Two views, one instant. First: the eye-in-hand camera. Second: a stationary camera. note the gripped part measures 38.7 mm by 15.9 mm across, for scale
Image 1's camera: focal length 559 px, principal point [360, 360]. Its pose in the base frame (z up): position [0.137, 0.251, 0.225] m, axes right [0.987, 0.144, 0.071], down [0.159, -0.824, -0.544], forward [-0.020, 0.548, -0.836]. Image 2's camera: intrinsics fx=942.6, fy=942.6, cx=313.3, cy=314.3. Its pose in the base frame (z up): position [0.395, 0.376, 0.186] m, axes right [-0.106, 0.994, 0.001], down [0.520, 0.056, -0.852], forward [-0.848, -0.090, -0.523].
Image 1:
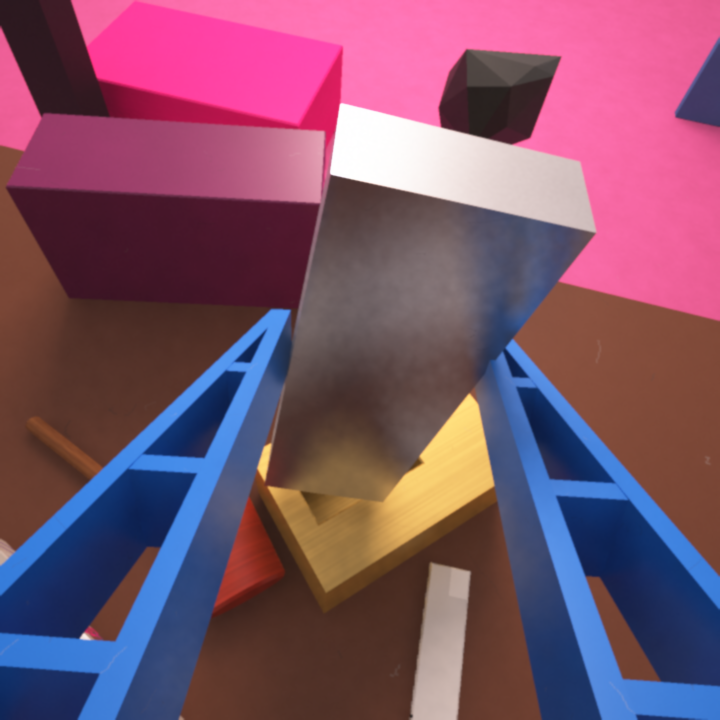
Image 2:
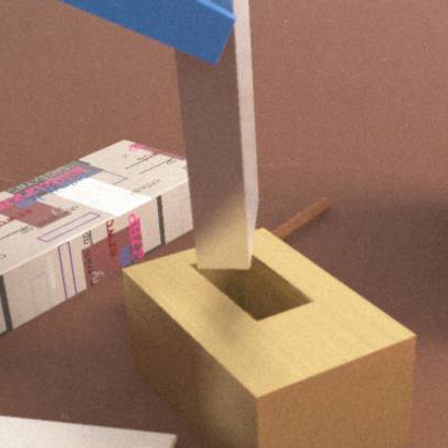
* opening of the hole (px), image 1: [357, 468]
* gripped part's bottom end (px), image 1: [326, 470]
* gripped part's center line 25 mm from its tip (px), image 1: [341, 440]
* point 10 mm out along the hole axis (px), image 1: [359, 457]
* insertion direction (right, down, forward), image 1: [-0.07, 0.54, 0.84]
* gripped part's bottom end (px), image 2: [229, 232]
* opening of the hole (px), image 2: [248, 281]
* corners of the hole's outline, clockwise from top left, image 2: [189, 263], [241, 247], [312, 301], [257, 320]
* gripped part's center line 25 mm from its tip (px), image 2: [224, 164]
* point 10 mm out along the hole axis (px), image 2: [247, 253]
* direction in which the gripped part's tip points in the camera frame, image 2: [0.01, 0.77, 0.64]
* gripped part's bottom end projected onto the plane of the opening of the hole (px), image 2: [231, 265]
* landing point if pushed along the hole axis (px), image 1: [326, 484]

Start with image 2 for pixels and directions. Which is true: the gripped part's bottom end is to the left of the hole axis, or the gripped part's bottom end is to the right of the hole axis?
left

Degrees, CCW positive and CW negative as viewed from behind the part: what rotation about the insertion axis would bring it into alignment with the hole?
35.7°

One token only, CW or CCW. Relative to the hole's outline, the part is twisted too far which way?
CW

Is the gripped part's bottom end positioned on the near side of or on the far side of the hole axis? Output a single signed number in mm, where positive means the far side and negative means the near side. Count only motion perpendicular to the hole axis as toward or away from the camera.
11.2

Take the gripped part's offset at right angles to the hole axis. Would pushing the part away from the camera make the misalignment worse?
Yes

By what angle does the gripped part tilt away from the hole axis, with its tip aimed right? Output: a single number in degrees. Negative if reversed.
1.1

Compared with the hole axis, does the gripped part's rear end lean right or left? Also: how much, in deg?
1.1 degrees left

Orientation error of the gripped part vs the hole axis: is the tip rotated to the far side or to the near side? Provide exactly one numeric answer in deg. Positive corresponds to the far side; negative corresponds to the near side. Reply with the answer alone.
8.2

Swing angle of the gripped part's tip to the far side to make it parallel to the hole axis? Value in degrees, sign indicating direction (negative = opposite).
-8.2

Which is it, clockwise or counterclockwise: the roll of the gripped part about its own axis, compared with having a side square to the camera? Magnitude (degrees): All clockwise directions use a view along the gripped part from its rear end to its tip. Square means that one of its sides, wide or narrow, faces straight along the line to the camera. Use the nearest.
7.9 degrees clockwise

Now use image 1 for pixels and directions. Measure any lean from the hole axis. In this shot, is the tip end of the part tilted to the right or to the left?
It's tilted to the left.

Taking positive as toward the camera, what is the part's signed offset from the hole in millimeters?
+7.0 mm
